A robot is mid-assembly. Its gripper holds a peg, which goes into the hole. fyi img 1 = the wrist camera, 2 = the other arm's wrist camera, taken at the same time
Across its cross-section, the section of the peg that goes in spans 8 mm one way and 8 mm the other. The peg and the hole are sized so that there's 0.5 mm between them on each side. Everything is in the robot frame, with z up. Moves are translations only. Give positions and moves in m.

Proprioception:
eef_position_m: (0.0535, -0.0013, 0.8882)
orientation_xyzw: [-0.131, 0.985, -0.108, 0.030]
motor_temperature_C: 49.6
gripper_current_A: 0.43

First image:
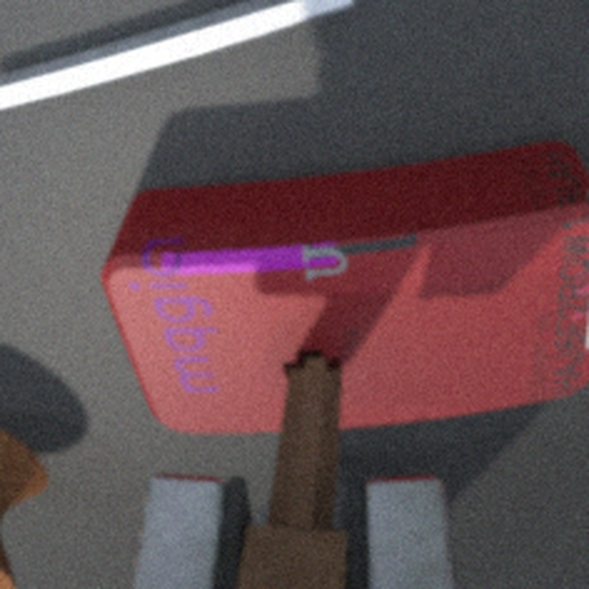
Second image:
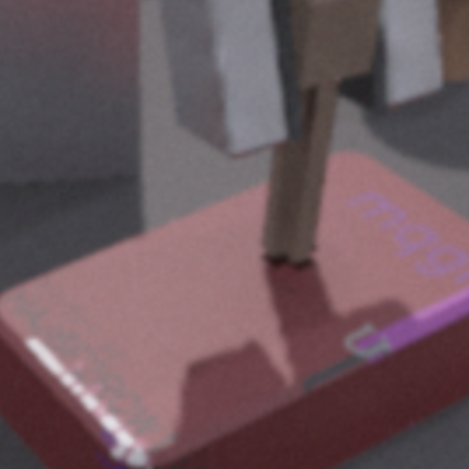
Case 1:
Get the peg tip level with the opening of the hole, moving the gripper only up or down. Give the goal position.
(0.0535, -0.0013, 0.8865)
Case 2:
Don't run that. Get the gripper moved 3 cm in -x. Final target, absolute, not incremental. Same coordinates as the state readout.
(0.0235, -0.0013, 0.8882)
